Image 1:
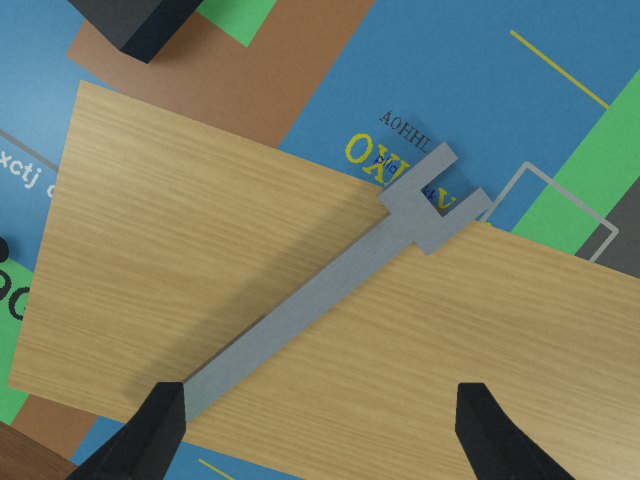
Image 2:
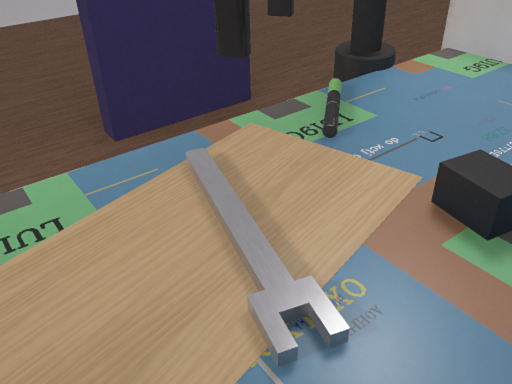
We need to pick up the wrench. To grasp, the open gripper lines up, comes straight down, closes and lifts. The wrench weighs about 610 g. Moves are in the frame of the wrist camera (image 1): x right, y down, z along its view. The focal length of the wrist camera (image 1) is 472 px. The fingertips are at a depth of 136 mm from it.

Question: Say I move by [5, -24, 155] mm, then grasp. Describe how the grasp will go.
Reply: It swings in the fingers, since they grip too far from its center of mass.

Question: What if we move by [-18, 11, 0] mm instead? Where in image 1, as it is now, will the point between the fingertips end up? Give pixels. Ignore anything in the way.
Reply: [259, 444]
